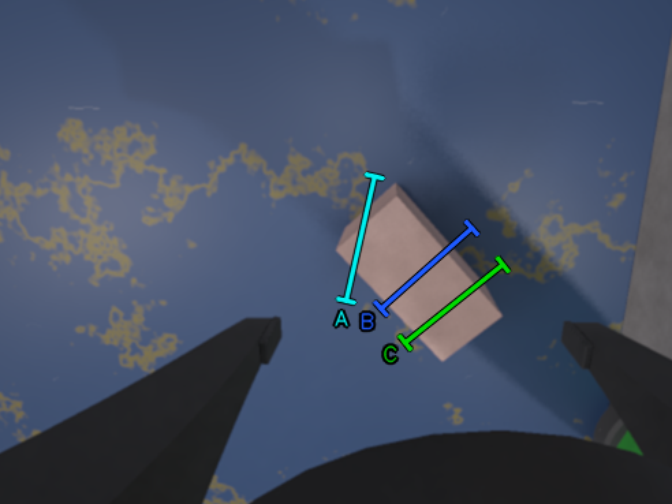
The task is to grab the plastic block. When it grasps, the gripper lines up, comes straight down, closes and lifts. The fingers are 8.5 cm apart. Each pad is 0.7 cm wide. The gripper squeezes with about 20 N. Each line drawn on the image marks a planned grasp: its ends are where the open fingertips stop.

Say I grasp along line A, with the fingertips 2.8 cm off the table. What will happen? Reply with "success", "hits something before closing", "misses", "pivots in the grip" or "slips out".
slips out
